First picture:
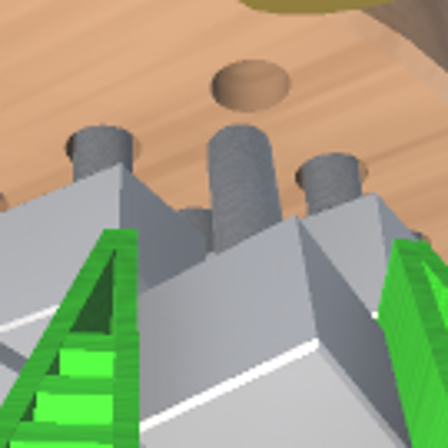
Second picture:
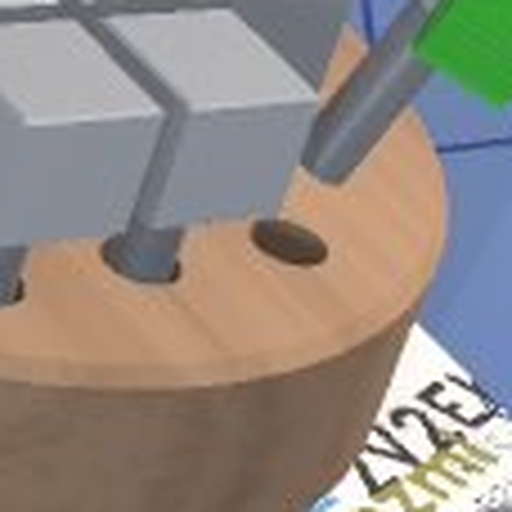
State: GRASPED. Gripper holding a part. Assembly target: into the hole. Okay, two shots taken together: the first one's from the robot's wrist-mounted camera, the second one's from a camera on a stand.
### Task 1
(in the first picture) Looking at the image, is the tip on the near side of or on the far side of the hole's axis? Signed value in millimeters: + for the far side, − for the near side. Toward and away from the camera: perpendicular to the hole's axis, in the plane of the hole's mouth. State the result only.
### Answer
-1
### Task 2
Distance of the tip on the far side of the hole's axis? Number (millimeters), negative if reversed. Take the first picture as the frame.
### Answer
-1
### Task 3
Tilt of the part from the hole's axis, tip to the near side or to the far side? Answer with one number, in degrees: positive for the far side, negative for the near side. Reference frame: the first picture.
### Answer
17
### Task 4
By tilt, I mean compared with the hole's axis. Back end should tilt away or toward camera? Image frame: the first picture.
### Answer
away
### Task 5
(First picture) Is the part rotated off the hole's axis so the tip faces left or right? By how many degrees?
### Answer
2° left
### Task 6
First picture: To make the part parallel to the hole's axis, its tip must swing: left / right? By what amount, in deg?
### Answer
2° right
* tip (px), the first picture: x=239, y=151
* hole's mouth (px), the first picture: x=250, y=86
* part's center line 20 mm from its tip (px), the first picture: x=253, y=265
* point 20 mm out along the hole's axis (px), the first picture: x=261, y=225
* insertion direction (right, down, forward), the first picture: [-0.03, -0.80, 0.60]
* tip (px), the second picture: x=318, y=164
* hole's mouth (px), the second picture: x=288, y=242
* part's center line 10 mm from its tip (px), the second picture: x=368, y=102
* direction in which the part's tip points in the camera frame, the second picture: [-0.62, 0.68, 0.38]
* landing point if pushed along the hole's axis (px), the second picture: x=292, y=234
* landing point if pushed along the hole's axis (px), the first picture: x=234, y=83
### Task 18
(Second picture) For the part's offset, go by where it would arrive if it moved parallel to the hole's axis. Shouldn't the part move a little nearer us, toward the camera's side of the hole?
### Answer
Yes
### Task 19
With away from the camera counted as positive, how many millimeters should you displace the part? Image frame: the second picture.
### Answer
-2 mm
